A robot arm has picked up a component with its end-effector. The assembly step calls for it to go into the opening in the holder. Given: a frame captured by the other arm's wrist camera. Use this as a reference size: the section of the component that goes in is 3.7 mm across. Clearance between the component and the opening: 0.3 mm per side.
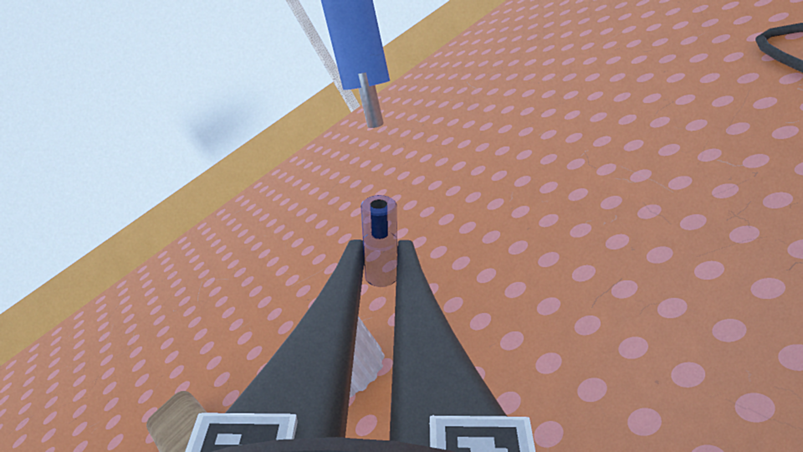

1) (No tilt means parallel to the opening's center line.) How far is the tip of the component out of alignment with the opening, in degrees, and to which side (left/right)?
11 degrees, right
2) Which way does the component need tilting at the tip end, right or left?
Left
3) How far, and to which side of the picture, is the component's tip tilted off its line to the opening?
11° to the right
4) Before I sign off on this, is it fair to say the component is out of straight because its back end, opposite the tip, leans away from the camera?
Yes
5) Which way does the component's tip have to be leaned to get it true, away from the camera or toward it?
Away
